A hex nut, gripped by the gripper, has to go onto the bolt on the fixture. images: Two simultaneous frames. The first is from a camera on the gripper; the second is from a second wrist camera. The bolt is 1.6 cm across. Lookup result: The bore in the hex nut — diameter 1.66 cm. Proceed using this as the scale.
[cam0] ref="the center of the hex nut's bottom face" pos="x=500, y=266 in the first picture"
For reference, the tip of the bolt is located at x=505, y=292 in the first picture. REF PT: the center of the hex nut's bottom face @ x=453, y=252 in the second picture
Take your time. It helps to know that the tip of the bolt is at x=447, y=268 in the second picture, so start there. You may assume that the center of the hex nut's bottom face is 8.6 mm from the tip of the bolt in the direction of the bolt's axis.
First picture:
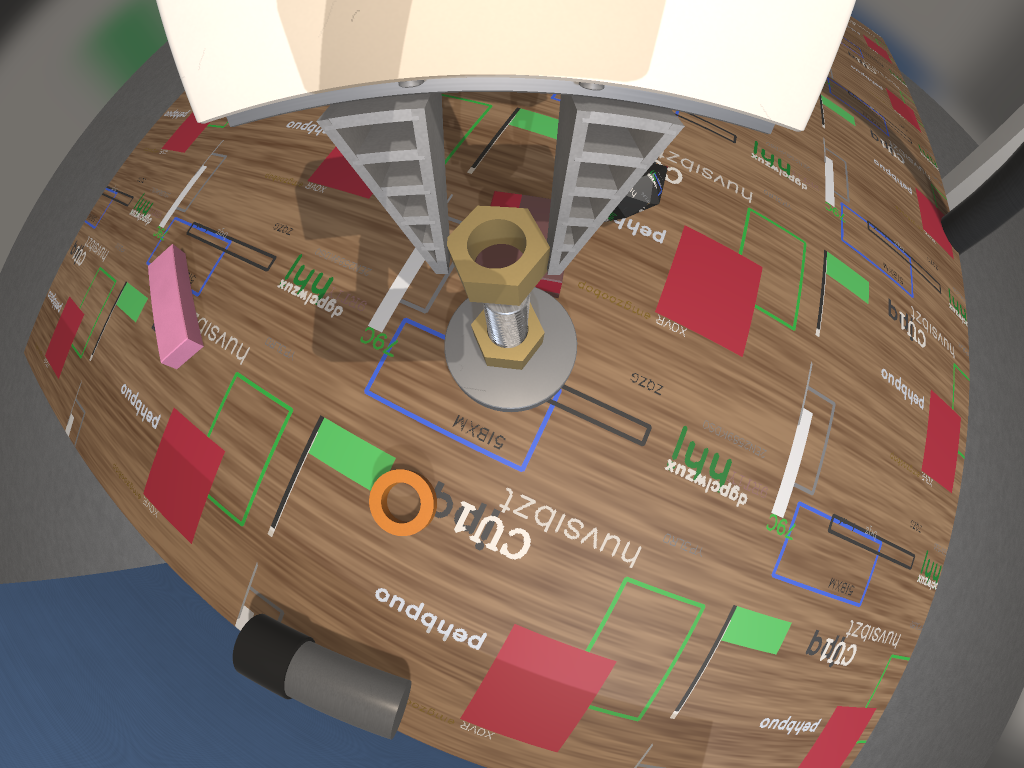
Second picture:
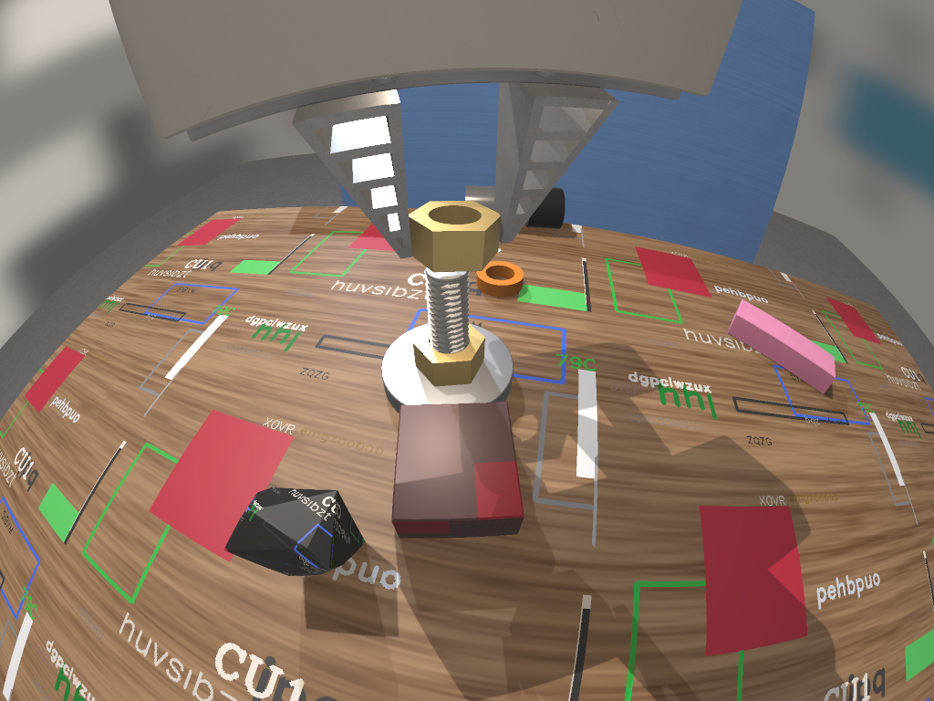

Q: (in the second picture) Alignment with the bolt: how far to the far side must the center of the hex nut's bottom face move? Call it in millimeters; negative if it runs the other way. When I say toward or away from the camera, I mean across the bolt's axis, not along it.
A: 4
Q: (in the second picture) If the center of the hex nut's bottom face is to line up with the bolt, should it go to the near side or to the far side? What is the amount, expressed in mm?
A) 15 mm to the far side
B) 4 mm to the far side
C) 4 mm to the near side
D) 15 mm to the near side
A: B
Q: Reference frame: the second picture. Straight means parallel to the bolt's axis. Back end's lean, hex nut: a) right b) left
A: a
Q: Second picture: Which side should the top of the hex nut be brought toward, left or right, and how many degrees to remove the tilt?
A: Left, 2°
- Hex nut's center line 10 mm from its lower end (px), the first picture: x=497, y=249
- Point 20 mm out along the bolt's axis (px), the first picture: x=504, y=261
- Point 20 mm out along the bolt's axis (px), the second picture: x=445, y=215
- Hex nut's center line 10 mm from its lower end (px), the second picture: x=454, y=224
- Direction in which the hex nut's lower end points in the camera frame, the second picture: [-0.05, 0.74, 0.67]
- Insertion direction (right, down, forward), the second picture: [-0.01, 0.73, 0.68]
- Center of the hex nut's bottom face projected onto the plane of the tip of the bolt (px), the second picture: x=454, y=274
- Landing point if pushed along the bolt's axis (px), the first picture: x=501, y=279
